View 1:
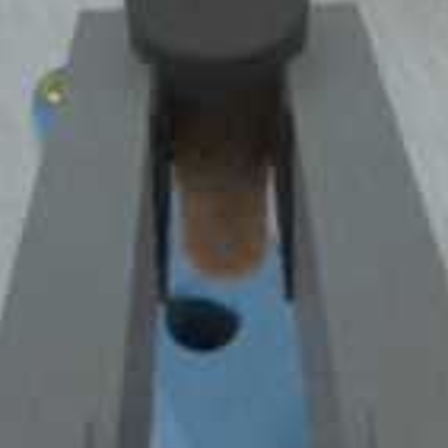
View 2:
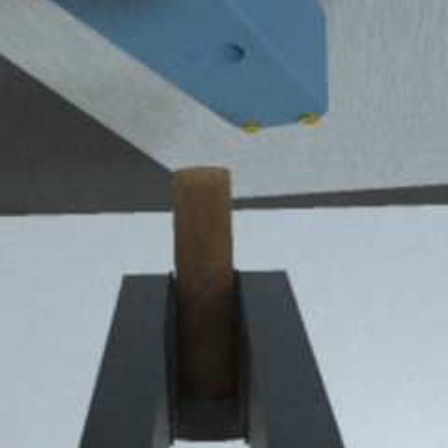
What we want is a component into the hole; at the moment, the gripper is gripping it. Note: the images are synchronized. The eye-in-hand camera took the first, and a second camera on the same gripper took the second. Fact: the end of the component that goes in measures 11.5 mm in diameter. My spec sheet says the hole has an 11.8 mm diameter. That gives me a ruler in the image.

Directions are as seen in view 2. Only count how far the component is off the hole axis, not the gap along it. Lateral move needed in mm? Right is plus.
2.9 mm
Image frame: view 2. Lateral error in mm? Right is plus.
-2.9 mm
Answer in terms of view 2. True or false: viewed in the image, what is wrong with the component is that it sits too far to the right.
False
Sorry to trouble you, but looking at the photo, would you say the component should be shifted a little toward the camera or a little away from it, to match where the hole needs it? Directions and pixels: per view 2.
away
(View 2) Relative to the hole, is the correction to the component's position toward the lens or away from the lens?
Away from the lens
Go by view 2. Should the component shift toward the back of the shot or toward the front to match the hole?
Toward the back
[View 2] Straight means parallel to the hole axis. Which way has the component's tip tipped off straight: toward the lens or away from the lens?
Toward the lens, by 2°.
